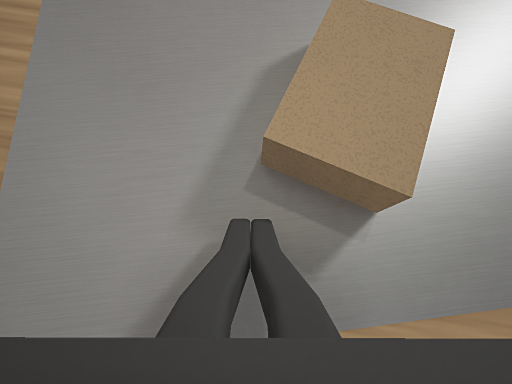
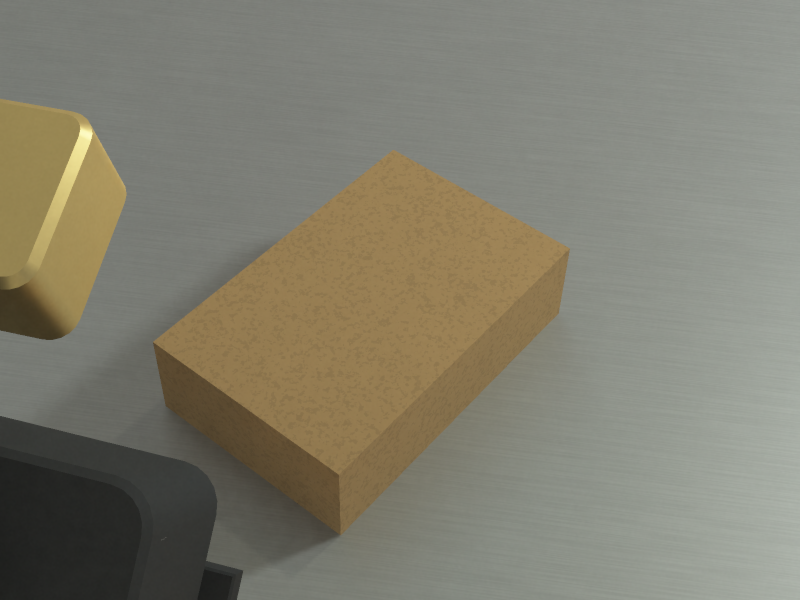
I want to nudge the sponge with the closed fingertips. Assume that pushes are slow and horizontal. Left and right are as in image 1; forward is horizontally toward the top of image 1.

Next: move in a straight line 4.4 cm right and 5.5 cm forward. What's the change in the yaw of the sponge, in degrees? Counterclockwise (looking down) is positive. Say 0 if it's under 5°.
0
